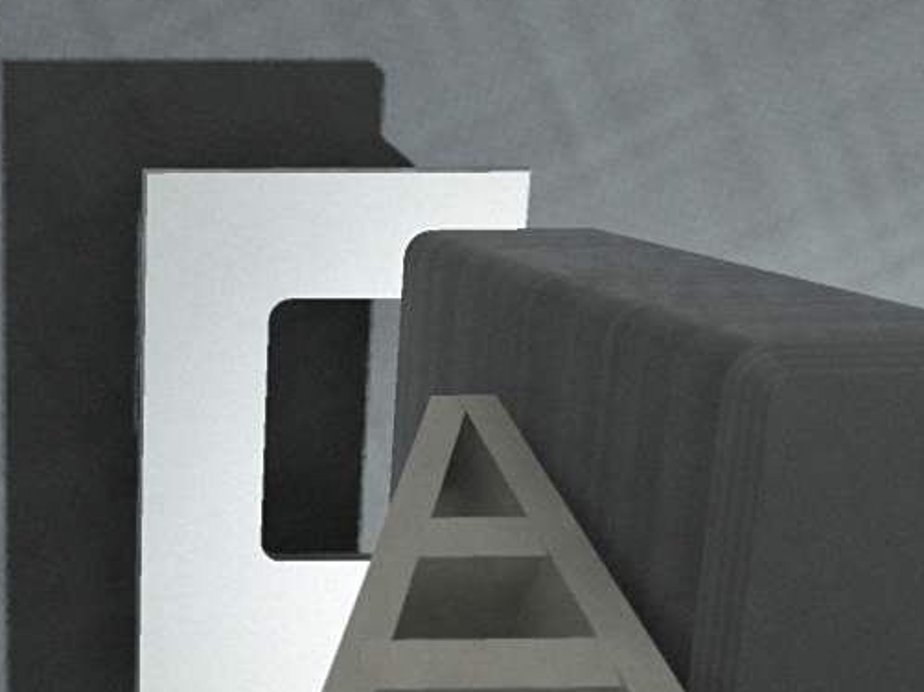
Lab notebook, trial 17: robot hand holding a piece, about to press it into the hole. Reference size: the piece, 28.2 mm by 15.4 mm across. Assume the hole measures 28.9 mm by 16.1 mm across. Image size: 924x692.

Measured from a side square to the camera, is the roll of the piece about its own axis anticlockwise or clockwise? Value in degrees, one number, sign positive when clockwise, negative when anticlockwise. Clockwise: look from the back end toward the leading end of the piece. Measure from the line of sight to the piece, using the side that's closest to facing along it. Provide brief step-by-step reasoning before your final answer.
Across its leading end, its midline runs from [477, 578] to [502, 243]
Square to the camera, that would run from [388, 556] to [593, 269]
So it's rolled about 33° anticlockwise
Final answer: -33
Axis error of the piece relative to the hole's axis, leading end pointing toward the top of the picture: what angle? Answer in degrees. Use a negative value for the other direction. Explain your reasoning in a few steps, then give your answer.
Leading end at [489, 415]
30 mm back along its center line: [783, 606]
If it were straight, that would be at [750, 606]
The difference has a component of 1.3 px toward the bottom of the picture
At about 19.82 px/mm, that's 1.3 / 19.82 = 0.1 mm
Its back end leans asin(0.1 / 30) = 0° that way
Final answer: 0
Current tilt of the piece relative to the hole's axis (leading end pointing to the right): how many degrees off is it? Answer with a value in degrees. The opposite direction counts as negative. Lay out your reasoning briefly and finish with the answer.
Leading end at [489, 415]
30 mm back along its center line: [783, 606]
If it were straight, that would be at [750, 606]
The difference has a component of 34.7 px to the right
At about 20.86 px/mm, that's 34.7 / 20.86 = 1.7 mm
Its back end leans asin(1.7 / 30) = 3° that way, so its leading end points to the left
Final answer: -3
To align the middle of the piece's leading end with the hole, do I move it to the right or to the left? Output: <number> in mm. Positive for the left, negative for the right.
1.0
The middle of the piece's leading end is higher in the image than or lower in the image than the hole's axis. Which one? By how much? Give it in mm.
higher, 12.3 mm
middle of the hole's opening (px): [340, 432]
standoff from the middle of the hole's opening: 33.6 mm
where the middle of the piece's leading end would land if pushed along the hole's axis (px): [355, 318]
